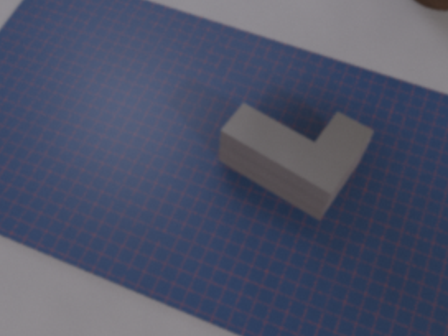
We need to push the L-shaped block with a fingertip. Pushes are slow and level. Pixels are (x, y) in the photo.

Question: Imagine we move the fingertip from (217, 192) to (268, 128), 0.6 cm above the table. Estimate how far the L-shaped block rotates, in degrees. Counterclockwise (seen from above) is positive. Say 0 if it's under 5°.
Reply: -53
